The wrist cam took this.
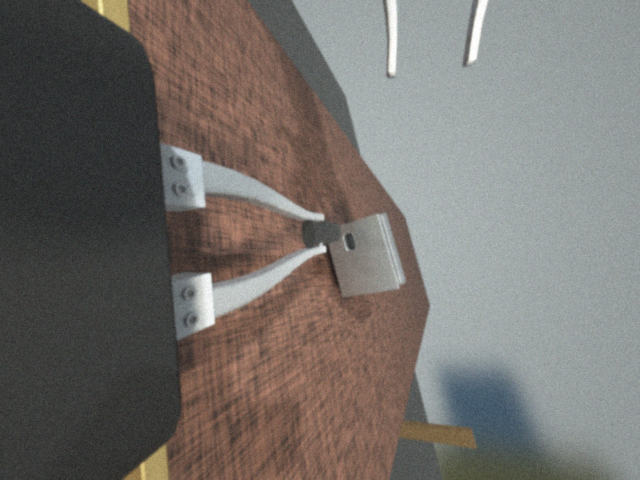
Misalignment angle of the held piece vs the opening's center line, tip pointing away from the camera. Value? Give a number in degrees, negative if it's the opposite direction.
0
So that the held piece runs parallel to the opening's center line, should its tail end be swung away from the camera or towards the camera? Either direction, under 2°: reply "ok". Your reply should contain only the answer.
ok
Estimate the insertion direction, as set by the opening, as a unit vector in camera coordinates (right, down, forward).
[0.45, -0.06, 0.89]
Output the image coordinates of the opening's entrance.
(349, 241)
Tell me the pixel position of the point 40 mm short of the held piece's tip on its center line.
(314, 233)
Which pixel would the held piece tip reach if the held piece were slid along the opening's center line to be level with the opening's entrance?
(347, 231)
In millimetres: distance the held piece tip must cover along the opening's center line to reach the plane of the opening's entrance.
Hard to tell from this far: probably 11 to 34 mm. A closer look would settle it.
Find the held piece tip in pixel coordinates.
(336, 232)
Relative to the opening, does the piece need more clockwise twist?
No.
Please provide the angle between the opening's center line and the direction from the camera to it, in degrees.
19°
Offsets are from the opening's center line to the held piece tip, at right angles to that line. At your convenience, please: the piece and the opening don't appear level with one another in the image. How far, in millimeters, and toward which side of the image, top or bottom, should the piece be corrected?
Toward the bottom, 10.6 mm
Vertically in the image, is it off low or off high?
High
